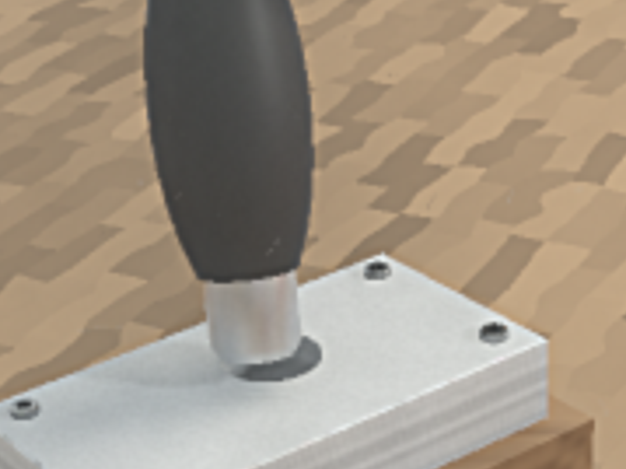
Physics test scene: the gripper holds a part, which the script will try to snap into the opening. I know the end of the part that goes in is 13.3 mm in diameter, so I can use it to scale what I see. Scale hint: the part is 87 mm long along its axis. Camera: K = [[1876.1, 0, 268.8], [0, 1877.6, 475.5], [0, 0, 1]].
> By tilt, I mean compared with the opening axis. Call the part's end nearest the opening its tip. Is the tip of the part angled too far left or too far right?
Too far right
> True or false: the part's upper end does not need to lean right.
false
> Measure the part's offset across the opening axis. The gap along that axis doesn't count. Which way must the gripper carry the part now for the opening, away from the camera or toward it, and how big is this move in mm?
Away from the camera, 5.2 mm.
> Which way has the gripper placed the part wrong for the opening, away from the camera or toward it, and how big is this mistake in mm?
Toward the camera, 5.2 mm.
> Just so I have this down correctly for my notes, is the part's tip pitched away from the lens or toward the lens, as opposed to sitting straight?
Toward
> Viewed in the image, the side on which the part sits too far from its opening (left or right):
Left
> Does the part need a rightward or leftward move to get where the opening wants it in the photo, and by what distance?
Rightward, 1.9 mm
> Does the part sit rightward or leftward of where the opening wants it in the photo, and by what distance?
Leftward, 1.9 mm
